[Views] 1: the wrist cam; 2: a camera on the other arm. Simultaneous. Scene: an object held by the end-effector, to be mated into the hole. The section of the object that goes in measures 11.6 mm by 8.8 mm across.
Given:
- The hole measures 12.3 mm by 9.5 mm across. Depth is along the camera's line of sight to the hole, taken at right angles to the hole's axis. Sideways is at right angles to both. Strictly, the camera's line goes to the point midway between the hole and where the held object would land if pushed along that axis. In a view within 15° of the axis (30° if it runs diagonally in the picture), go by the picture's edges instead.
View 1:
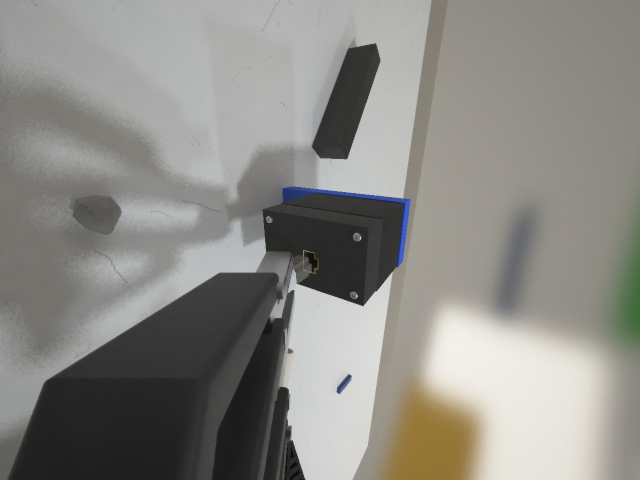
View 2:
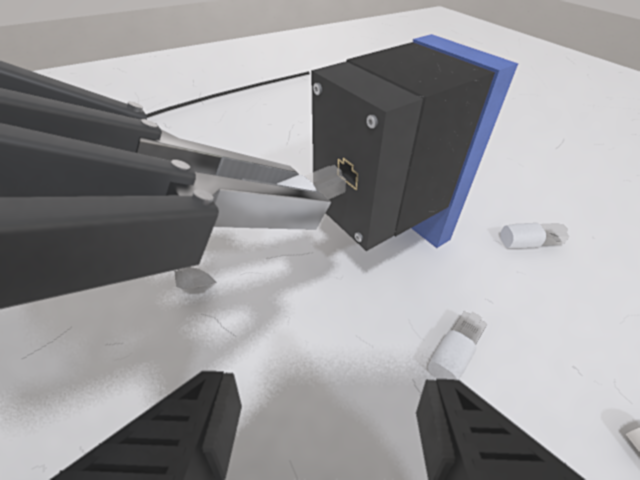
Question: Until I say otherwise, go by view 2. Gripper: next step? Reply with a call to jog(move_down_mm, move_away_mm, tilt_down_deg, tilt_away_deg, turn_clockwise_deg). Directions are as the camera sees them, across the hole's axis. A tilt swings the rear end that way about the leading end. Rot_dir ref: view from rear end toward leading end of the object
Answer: jog(-0.1, -0.1, 0, 0, 0)
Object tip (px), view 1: (303,265)
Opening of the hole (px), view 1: (309,261)
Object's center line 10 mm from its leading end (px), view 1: (293,272)
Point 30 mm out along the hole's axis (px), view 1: (274,284)
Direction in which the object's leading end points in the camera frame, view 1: [0.53, -0.30, 0.80]
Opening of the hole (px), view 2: (347,174)
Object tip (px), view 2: (337,178)
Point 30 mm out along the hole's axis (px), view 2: (287,199)
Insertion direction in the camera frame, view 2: [0.82, -0.41, 0.40]
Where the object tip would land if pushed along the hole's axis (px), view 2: (347,174)
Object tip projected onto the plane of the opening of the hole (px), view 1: (309,261)
